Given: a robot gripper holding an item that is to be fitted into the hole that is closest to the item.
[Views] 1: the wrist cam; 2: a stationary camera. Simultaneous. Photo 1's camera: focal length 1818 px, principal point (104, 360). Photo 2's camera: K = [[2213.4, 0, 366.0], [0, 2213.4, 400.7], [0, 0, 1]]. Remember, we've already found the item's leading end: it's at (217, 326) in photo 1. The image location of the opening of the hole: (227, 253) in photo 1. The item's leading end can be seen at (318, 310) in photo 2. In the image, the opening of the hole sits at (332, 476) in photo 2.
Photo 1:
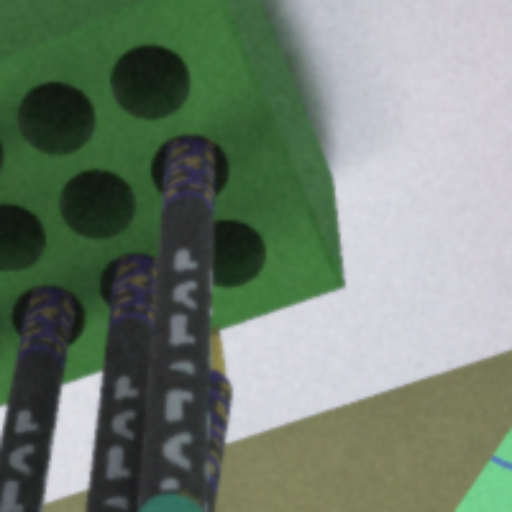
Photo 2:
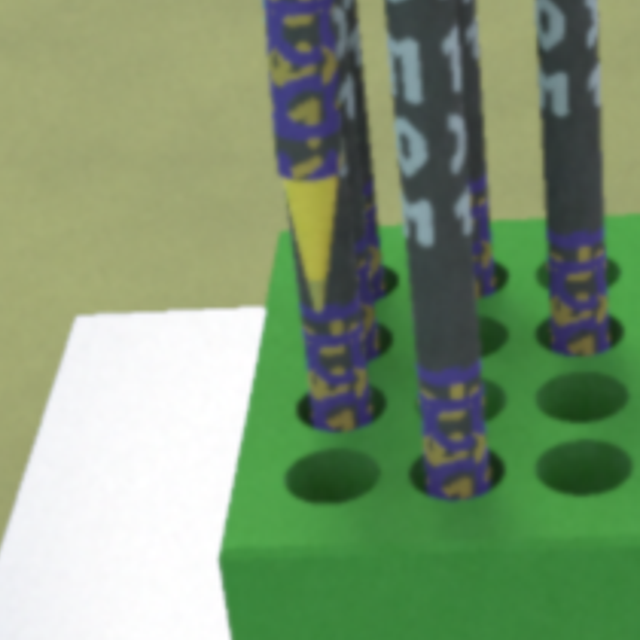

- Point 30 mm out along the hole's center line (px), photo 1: (226, 354)
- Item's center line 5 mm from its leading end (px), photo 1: (213, 344)
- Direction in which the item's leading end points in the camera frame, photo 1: [0.14, -0.50, 0.85]
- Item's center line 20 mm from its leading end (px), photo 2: (308, 148)
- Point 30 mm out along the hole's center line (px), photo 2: (306, 258)
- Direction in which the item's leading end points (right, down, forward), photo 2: [0.05, 0.87, 0.49]
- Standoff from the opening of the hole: 22 mm
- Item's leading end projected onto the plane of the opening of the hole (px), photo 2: (337, 469)
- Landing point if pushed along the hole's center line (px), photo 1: (218, 253)

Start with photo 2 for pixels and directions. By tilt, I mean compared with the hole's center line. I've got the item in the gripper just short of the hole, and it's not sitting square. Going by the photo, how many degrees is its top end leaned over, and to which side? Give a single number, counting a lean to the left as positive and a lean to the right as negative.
-3°

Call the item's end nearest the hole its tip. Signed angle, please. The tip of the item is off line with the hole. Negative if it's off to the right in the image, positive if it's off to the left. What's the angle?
3°

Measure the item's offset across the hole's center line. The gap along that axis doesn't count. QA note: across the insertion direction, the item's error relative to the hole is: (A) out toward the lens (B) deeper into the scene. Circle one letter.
B

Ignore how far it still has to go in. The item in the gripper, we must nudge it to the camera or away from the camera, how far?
To the camera, 1 mm.

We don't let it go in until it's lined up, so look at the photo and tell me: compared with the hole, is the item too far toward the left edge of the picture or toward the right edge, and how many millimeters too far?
Toward the right edge, 1 mm

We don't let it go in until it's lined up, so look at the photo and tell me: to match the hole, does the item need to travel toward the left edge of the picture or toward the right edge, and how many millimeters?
Toward the left edge, 1 mm

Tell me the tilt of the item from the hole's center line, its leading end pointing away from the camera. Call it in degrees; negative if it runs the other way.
-4

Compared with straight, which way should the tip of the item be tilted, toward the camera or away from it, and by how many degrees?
Away from the camera, 4°
